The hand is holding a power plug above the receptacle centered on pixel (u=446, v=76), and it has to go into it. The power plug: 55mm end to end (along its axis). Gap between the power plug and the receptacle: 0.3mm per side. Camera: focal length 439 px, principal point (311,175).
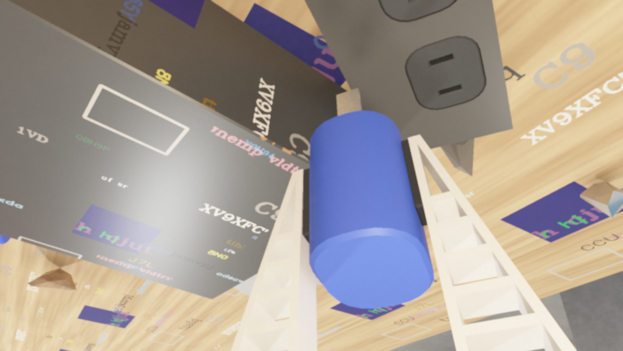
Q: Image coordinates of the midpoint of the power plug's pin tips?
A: (355,109)

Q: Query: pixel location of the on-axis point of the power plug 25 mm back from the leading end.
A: (361,171)

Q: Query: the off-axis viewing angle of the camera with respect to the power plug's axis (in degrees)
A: 38

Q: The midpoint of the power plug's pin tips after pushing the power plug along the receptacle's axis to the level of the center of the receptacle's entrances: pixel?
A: (354,74)

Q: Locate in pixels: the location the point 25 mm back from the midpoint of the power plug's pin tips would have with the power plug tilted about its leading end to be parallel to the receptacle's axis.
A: (356,179)

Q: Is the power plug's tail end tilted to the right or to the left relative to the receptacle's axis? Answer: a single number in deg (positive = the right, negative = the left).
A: 4

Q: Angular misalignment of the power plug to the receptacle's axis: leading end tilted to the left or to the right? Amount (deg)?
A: 4° left

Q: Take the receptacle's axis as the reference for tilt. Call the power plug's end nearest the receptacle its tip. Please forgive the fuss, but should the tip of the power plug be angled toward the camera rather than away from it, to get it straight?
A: Yes

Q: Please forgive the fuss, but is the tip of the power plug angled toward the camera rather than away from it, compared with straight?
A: No

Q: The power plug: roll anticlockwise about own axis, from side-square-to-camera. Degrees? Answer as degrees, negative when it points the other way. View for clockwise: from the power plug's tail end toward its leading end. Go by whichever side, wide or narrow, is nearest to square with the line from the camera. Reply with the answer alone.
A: 13

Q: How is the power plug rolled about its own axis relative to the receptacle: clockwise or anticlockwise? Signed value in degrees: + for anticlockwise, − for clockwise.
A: -3
